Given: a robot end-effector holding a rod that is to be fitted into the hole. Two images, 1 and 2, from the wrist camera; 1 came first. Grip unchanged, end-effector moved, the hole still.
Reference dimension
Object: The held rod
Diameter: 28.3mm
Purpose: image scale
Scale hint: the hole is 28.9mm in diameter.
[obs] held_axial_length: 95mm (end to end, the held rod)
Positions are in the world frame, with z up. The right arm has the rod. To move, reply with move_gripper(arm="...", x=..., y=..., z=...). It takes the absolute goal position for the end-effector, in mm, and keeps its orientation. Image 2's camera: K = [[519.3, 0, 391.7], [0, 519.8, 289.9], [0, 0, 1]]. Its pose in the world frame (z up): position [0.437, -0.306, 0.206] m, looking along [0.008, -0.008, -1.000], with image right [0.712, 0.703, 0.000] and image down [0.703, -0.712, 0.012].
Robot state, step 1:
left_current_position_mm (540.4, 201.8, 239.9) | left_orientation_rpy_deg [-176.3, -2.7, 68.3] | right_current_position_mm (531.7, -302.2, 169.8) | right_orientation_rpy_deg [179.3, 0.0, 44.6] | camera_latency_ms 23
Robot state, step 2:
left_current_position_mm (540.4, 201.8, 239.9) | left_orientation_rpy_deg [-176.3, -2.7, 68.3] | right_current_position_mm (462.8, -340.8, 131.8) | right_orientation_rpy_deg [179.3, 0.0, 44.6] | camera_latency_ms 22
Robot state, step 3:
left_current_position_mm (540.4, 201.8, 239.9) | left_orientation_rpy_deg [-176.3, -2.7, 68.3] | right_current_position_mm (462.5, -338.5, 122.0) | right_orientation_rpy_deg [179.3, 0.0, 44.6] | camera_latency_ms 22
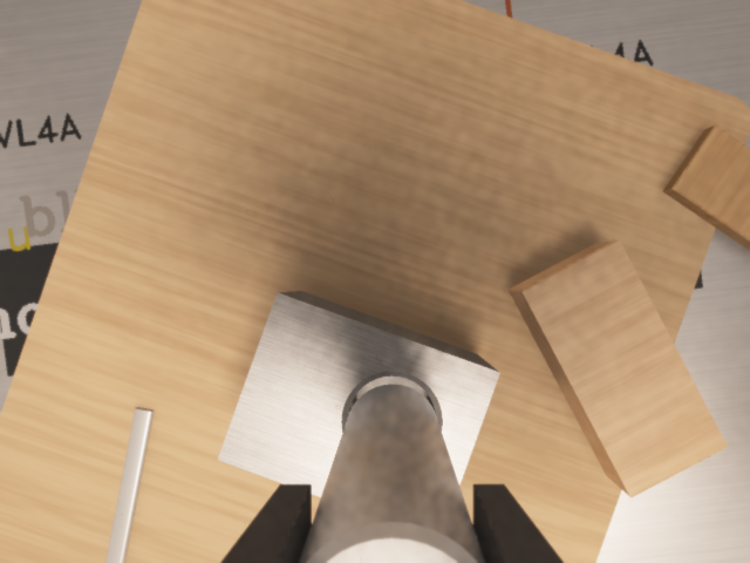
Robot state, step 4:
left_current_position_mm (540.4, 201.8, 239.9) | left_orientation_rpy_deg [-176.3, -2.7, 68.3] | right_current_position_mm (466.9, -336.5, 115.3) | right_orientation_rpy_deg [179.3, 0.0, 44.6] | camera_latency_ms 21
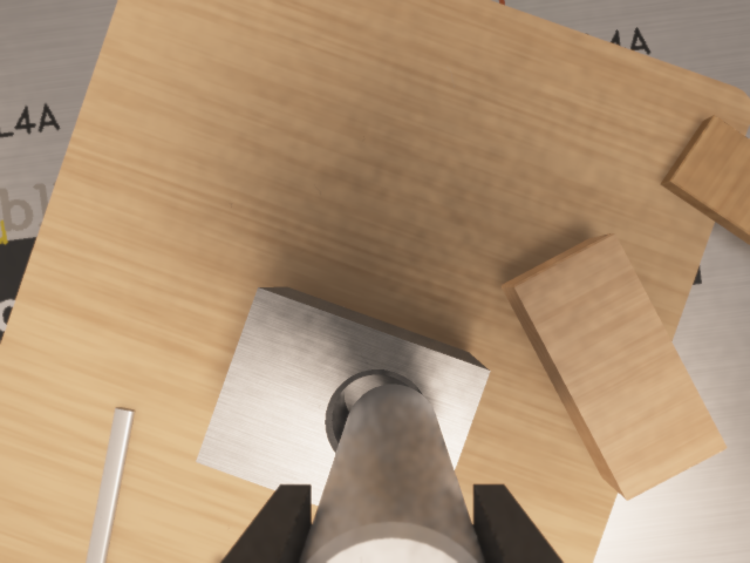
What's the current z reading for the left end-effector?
239.9 mm
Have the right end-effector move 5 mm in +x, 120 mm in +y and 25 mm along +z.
move_gripper(arm="right", x=471.9, y=-216.5, z=140.3)
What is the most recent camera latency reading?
21 ms
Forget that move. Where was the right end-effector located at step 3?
(462.5, -338.5, 122.0)
